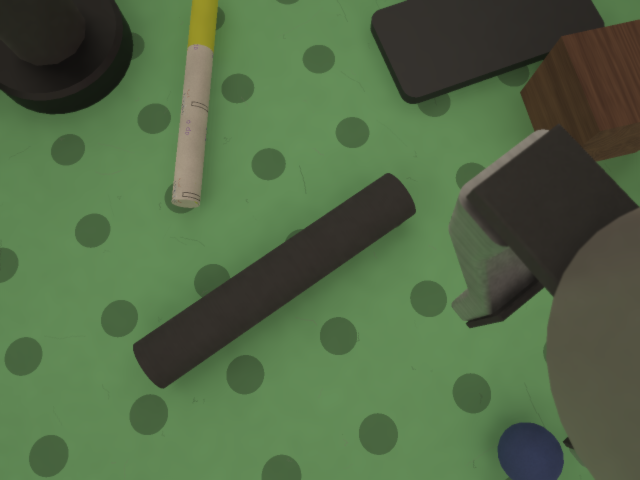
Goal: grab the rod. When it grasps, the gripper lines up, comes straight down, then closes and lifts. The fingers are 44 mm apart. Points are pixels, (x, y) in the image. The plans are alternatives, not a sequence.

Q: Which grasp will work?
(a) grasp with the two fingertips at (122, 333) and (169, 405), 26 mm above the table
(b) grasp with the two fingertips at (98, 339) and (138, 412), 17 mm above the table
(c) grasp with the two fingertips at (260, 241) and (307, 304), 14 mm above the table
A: (c)

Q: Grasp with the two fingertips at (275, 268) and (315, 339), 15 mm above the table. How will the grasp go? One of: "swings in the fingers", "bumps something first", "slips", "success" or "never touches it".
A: bumps something first

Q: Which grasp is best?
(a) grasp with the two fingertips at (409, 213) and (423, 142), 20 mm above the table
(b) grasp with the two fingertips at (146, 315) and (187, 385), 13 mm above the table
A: (b)

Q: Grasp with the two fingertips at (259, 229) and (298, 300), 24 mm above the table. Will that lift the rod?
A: No.

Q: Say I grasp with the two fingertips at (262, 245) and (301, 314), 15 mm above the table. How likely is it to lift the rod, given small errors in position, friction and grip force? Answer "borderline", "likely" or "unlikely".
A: borderline

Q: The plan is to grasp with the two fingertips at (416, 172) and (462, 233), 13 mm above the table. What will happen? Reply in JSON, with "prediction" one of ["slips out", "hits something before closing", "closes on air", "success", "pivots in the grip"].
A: {"prediction": "closes on air"}
